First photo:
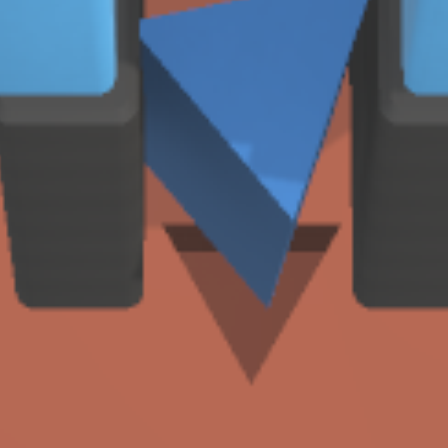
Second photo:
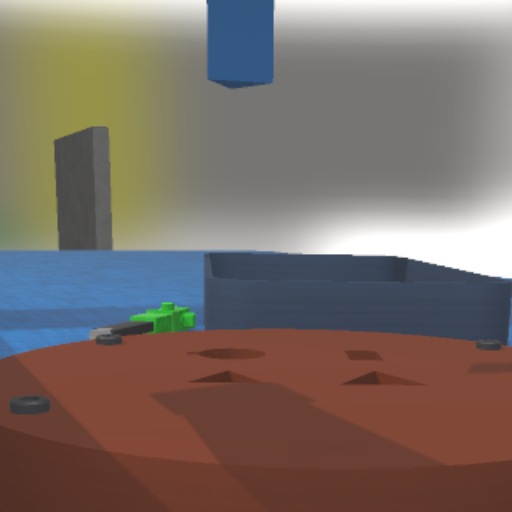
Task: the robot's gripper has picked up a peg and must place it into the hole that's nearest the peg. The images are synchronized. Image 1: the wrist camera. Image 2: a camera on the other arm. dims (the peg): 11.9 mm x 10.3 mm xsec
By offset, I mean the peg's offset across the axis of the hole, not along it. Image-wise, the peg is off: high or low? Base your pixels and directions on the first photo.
Low
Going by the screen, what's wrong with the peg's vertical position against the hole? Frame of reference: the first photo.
It's low
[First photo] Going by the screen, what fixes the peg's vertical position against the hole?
Bring it higher
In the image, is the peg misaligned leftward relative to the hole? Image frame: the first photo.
Yes
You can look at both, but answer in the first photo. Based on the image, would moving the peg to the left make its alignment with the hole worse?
Yes
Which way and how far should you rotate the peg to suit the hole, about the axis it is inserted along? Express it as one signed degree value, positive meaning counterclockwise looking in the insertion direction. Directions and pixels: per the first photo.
-11°
